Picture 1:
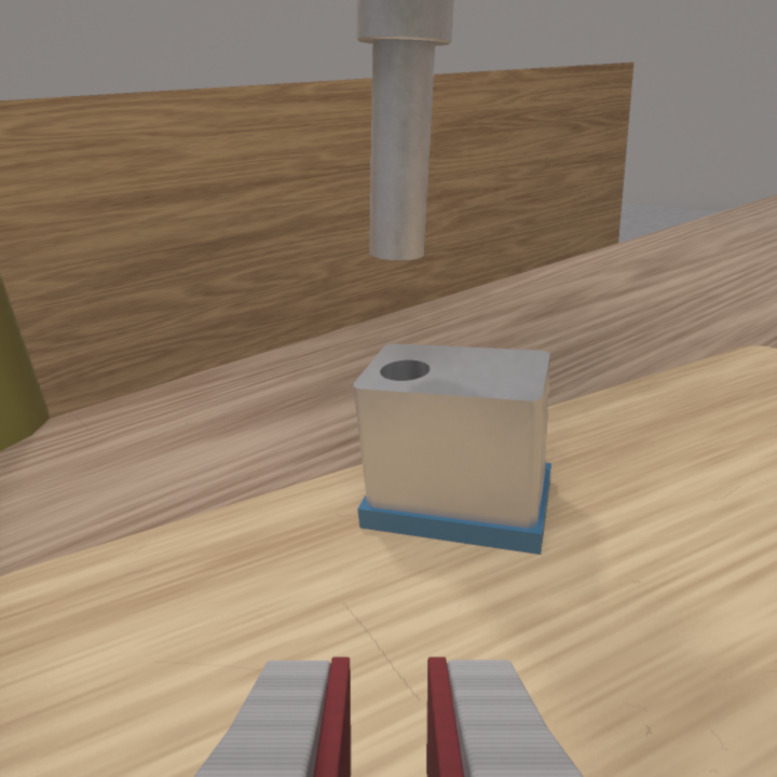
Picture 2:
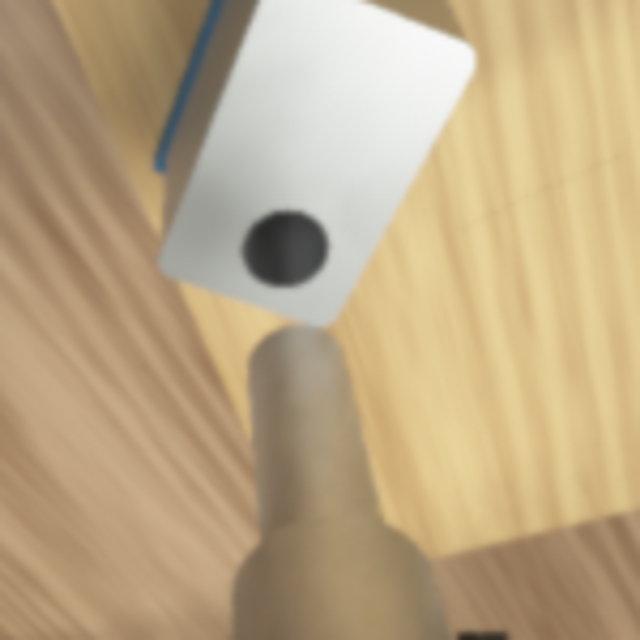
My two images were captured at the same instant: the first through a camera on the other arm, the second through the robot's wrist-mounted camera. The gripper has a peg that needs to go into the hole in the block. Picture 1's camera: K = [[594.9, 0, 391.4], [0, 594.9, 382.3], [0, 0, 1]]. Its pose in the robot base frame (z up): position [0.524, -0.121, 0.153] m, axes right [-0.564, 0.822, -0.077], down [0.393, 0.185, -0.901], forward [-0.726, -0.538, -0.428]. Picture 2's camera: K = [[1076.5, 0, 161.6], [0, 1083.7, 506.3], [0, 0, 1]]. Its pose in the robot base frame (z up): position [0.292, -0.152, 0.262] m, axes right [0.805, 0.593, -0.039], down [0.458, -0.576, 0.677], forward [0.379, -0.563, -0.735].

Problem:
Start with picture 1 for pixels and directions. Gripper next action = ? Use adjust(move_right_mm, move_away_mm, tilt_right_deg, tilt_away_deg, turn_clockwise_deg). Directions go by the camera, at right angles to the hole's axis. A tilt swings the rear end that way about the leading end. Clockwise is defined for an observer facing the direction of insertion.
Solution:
adjust(-0.1, 0.1, -6, 1, 0)
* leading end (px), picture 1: (396, 253)
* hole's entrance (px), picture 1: (405, 370)
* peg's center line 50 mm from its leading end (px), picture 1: (402, 76)
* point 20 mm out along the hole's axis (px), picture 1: (400, 315)
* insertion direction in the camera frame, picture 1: [0.08, 0.90, 0.43]
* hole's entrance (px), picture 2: (285, 250)
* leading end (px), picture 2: (296, 369)
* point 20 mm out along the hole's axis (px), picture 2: (290, 304)
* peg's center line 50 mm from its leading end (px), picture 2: (325, 552)
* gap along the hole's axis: 40.8 mm
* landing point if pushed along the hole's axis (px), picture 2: (285, 249)
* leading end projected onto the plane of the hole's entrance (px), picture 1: (405, 370)

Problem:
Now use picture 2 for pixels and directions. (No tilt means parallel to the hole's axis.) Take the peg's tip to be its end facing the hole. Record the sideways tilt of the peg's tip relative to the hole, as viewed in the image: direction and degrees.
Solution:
Left, 2°

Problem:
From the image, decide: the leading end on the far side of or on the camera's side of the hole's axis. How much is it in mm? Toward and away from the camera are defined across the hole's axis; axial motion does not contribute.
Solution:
camera's side, 0.1 mm
